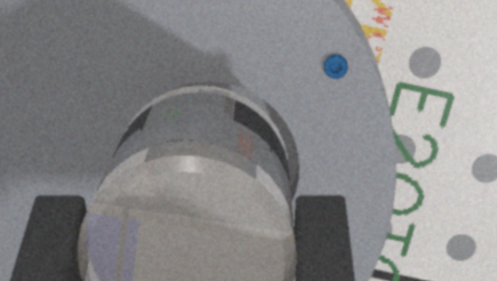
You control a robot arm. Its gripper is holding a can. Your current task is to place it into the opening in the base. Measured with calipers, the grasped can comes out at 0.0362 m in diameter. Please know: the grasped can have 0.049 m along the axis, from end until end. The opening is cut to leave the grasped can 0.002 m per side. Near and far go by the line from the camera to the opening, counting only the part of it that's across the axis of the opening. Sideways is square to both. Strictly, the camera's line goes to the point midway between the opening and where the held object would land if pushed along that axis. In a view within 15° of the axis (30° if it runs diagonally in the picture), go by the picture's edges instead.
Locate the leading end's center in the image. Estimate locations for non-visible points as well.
(203, 166)
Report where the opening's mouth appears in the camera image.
(212, 167)
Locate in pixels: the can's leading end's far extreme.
(179, 231)
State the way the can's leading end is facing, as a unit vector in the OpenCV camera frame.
[0.00, -0.40, 0.92]
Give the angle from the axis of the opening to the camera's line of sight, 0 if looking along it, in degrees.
21°
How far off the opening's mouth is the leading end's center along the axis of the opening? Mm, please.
14 mm
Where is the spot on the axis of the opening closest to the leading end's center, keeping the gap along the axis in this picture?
(204, 188)
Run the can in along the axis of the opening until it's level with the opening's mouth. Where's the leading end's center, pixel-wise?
(211, 146)
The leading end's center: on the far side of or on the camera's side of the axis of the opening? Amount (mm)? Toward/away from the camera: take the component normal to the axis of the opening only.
camera's side, 5 mm
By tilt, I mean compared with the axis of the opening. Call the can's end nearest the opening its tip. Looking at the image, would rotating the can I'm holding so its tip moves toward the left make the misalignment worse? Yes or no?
Yes
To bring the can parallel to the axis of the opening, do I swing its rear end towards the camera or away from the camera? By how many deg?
away, 1°
